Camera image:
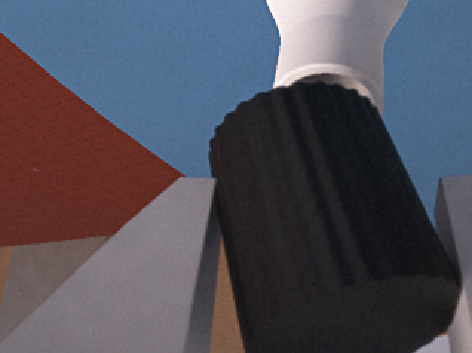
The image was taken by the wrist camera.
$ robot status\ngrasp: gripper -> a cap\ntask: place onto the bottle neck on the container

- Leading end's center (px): (297, 145)
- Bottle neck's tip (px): (327, 105)
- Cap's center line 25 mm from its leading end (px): (350, 310)
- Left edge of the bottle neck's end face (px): (271, 100)
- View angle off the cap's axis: 49°
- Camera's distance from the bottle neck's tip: 9.6 cm
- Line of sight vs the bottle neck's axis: 46°
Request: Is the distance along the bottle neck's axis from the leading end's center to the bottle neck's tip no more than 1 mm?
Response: No
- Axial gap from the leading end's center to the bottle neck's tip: 10.4 mm
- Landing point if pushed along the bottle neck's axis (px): (303, 90)
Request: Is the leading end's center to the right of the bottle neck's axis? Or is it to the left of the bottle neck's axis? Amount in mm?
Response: Left, 3.5 mm
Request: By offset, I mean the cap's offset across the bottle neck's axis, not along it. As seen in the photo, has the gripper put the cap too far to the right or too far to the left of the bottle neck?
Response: It has put it too far to the left.
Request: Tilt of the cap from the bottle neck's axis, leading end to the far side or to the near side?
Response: Far side
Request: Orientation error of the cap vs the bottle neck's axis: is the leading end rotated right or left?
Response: Left
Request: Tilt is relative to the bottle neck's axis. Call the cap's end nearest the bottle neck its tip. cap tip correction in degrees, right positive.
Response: 17
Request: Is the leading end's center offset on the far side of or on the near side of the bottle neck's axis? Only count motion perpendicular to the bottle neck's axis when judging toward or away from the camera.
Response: Near side
